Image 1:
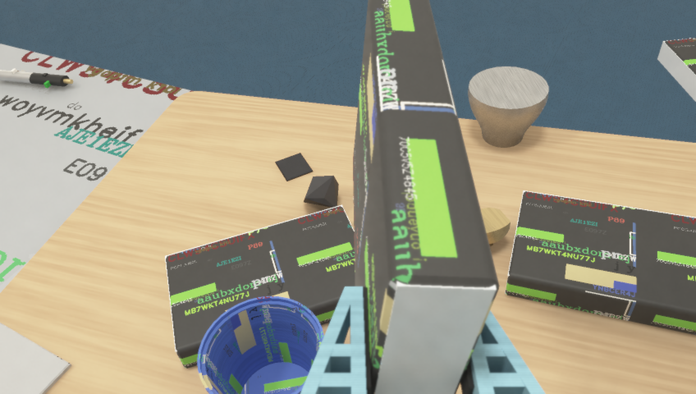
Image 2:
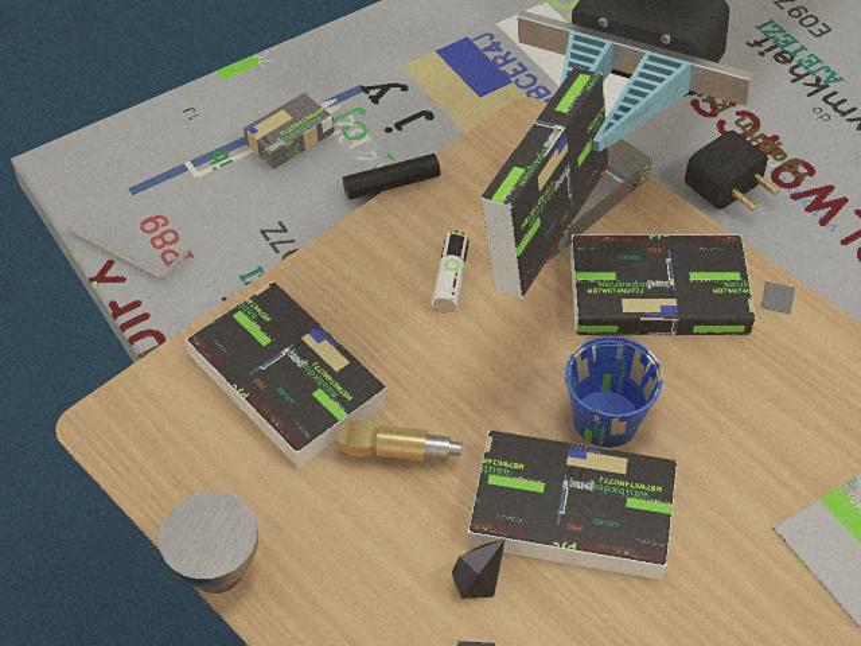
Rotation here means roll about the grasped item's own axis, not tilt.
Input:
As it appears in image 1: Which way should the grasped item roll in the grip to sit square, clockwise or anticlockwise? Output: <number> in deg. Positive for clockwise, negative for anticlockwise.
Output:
-4
